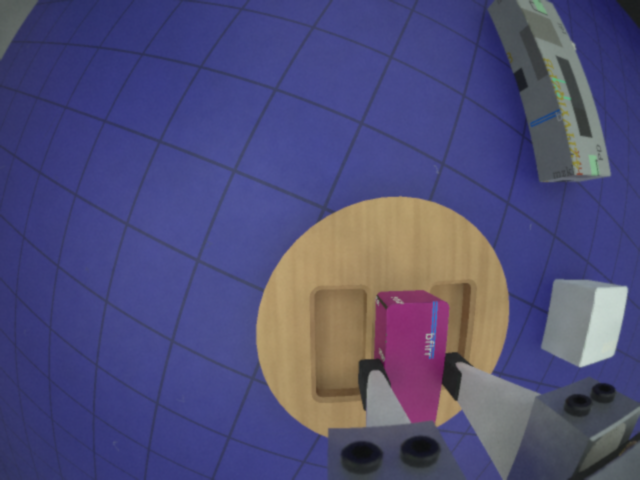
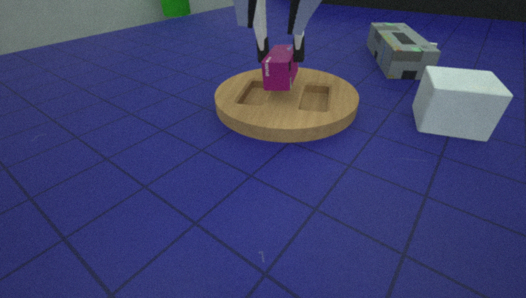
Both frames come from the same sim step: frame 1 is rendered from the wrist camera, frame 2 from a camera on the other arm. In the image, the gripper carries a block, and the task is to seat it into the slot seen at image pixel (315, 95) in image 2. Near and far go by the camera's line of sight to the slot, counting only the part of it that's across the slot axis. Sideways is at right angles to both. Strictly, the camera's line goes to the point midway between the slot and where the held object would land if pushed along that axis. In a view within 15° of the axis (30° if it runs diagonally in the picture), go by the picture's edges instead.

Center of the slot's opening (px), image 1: (449, 338)
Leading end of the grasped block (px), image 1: (399, 351)
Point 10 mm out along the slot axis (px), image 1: (459, 346)
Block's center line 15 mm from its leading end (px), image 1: (409, 367)
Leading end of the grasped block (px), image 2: (282, 79)
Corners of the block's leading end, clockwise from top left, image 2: (276, 69), (298, 69), (289, 91), (263, 90)
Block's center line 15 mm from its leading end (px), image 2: (281, 60)
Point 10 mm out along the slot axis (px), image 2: (316, 83)
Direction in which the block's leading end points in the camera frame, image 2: [0.09, 0.82, 0.56]
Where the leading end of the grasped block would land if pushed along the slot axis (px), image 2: (281, 91)
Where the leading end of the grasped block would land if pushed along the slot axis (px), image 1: (391, 342)
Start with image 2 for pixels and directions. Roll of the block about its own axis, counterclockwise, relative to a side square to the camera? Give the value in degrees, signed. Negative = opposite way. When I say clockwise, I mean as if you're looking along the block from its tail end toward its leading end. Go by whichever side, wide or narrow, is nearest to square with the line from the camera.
-11
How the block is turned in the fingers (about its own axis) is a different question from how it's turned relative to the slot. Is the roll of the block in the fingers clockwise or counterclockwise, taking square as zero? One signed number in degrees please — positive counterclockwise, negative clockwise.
0
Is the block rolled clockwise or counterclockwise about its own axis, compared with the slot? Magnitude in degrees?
0°
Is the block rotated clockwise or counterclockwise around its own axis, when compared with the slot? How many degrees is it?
0°
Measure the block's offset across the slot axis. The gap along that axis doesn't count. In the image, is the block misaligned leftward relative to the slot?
Yes
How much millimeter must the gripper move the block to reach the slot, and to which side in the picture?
27.7 mm to the right
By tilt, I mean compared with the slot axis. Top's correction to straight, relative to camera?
2° toward the camera.
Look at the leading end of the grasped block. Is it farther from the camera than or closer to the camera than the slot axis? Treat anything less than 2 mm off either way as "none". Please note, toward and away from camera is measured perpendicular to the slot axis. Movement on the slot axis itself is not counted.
Farther
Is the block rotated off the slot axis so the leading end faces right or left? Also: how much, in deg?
4° right
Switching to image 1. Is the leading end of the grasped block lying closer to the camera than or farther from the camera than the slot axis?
Closer
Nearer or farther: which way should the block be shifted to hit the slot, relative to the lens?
Farther
